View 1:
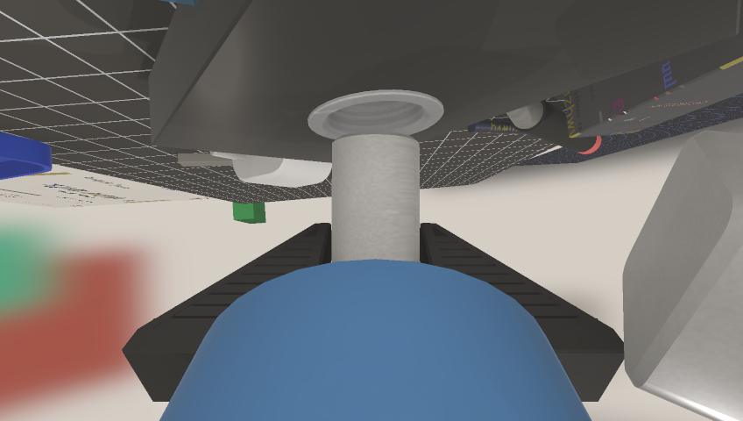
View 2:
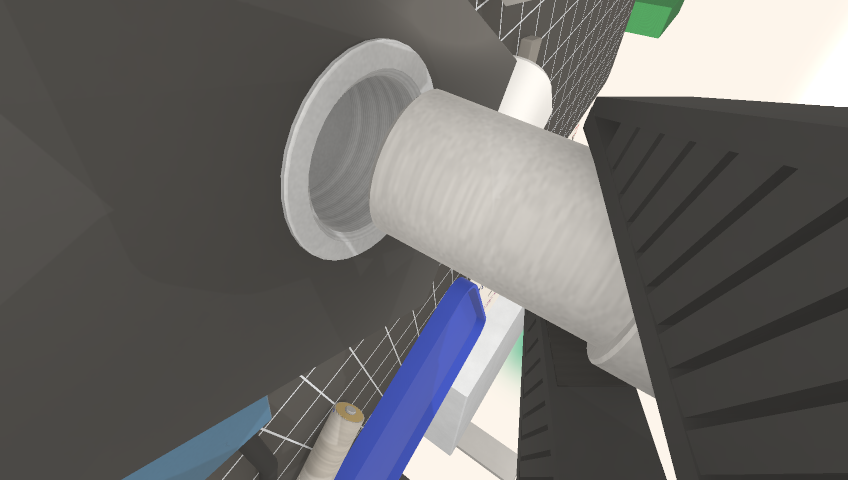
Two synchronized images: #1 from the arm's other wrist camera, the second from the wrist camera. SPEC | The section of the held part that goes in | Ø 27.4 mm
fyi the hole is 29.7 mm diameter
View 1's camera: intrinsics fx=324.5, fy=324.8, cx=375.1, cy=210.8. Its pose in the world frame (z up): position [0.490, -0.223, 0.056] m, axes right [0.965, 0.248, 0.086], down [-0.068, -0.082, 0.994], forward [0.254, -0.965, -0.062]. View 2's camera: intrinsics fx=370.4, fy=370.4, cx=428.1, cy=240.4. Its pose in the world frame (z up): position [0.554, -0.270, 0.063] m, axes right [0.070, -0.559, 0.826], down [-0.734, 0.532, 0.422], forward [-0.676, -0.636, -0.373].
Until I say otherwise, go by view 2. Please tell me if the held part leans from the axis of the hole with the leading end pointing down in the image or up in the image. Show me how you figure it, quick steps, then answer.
Leading end at [409, 162]
30 mm back along its center line: [563, 233]
If it were straight, that would be at [565, 228]
The difference has a component of 5.1 px down in the image
At about 6.39 px/mm, that's 5.1 / 6.39 = 0.8 mm
Its tail end leans asin(0.8 / 30) = 2° that way, so its leading end points up in the image
So: Up
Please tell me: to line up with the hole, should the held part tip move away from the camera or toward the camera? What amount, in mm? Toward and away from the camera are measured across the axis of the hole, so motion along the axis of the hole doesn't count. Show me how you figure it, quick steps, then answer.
View 2: leading end at [409, 162], hole at [376, 162]
View 1: leading end at [375, 141], hole at [376, 122]
Let g be the gap along the axis, d the offset away from view 2's camera, and s the offset downward in view 2
s ≈ -2.5 mm
In view 2 it looks 5.5 mm out along the axis: 0.83 g + 0.56 d + 0.01 s = 5.5
In view 1 it looks -0.7 mm across the axis (right is positive): -0.8 d - 0.6 s = -0.7
Solving: g = 4.8 mm, d = 2.8 mm
So: Toward, 2.8 mm
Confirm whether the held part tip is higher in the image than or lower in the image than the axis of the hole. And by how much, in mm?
Higher, 2.5 mm
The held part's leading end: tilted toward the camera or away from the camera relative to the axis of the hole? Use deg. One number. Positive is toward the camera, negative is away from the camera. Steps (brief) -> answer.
Leading end at [409, 162]
30 mm back along its center line: [563, 233]
If it were straight, that would be at [565, 228]
The difference has a component of 1.4 px away from the camera
At about 0.51 px/mm, that's 1.4 / 0.51 = 2.7 mm
Its tail end leans asin(2.7 / 30) = 5° that way, so its leading end points toward the camera
So: +5
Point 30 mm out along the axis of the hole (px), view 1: [384, 220]
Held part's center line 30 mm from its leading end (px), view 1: [375, 237]
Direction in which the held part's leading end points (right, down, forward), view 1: [0.00, -1.00, 0.03]
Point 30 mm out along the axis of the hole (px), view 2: [526, 229]
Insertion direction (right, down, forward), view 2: [-0.83, -0.42, 0.37]
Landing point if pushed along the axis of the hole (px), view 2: [388, 153]
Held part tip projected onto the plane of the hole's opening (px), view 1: [374, 126]
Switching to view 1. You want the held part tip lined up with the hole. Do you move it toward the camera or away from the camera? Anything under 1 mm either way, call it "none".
Toward
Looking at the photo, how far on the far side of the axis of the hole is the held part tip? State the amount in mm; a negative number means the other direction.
+3.6
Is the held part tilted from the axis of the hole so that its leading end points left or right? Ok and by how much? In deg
Right, 5 degrees
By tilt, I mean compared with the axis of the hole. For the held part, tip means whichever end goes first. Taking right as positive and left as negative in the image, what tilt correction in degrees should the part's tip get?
-5°
